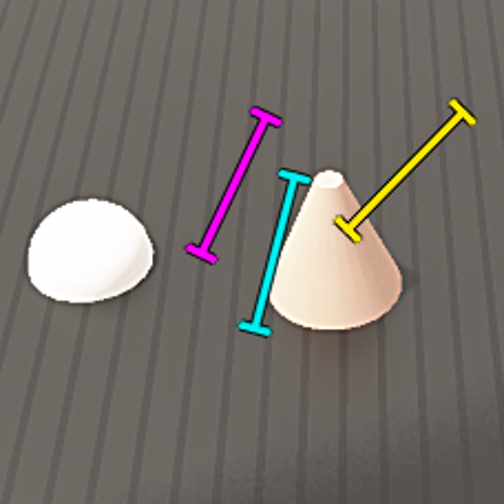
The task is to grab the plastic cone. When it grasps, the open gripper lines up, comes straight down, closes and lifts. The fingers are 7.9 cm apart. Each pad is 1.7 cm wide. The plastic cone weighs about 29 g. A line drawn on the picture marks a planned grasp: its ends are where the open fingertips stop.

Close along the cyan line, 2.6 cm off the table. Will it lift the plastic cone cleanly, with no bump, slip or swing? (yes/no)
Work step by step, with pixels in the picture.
Open fingertips: (254, 328) and (294, 176)
Way in: clear.
The fingers overlap it by 1.0 cm from their tips.
They only catch its edge, so the first finger pushes it aside.
Answer: no
